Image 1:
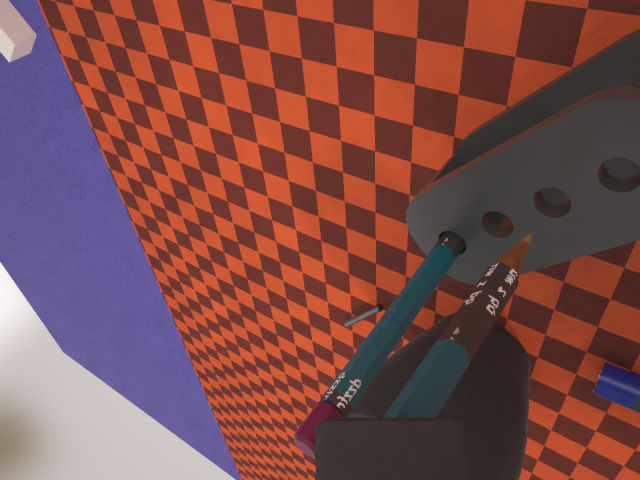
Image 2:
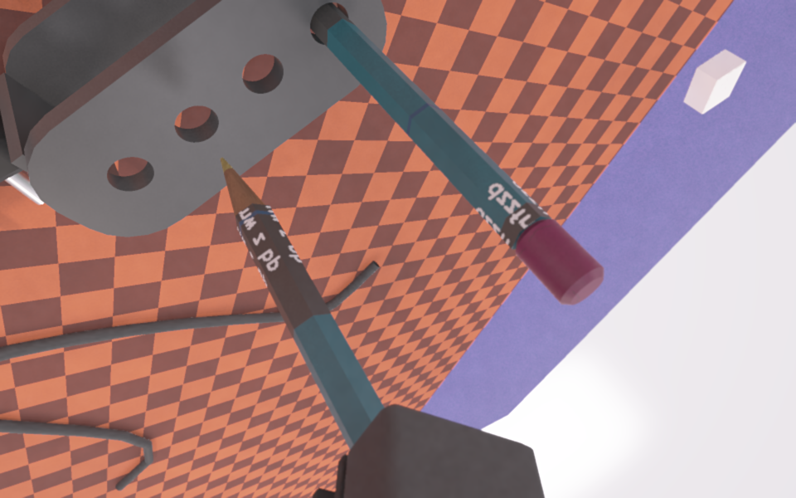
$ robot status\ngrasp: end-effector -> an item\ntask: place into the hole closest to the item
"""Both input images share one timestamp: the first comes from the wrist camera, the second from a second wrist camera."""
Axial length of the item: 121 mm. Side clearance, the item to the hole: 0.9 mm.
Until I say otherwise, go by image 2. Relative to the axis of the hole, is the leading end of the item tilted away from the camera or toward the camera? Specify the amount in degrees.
toward, 3 degrees
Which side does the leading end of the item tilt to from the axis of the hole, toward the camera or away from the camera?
toward
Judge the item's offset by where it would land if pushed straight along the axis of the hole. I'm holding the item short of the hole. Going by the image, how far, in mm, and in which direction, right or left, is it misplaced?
1 mm, right
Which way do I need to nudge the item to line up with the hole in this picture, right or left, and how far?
Left, 1 mm
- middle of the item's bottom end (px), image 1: (530, 235)
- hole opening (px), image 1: (551, 202)
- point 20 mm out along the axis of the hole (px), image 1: (525, 247)
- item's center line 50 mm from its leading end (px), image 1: (440, 370)
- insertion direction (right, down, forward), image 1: [0.57, -0.60, 0.56]
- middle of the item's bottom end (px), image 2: (222, 158)
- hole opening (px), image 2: (197, 124)
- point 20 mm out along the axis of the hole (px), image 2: (227, 179)
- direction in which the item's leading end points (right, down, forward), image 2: [-0.51, -0.73, 0.46]
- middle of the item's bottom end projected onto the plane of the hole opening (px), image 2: (201, 121)
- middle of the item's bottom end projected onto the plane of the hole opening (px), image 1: (548, 204)
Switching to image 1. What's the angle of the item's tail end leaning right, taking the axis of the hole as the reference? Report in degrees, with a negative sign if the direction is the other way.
-2
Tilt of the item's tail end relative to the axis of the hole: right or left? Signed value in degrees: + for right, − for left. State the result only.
-2
